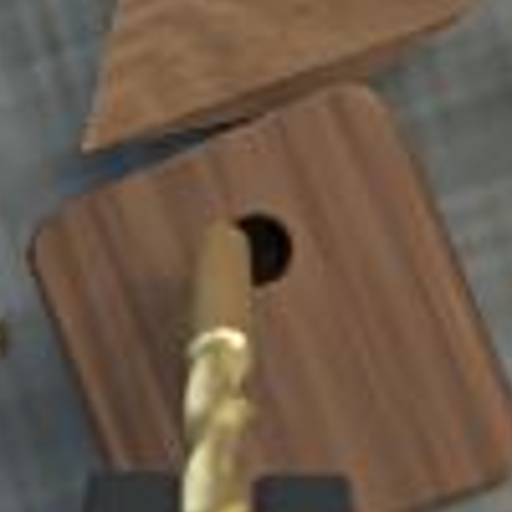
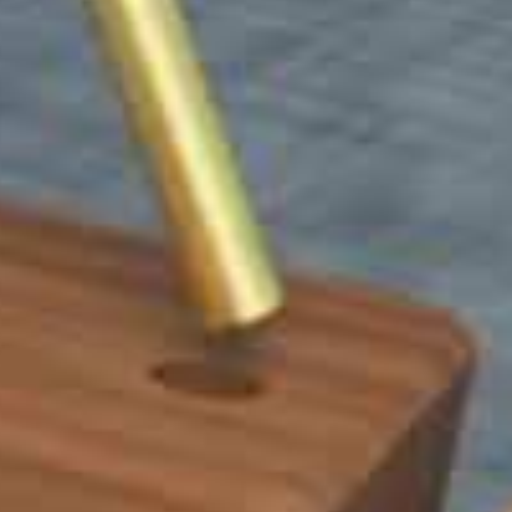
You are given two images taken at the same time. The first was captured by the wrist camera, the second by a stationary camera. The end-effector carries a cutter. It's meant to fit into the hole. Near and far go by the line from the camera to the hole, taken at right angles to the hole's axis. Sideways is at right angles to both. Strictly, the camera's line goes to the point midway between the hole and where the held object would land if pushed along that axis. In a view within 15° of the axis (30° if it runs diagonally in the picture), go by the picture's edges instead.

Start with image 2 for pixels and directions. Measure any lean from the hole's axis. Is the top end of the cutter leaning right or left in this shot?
Left.

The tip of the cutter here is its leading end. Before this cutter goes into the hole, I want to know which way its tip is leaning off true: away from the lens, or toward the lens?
Toward the lens

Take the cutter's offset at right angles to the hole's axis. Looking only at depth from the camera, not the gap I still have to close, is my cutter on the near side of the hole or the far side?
It's on the far side.

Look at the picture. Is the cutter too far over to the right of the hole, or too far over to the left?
right

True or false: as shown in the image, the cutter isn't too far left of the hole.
True

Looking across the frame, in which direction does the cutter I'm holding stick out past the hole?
To the right.
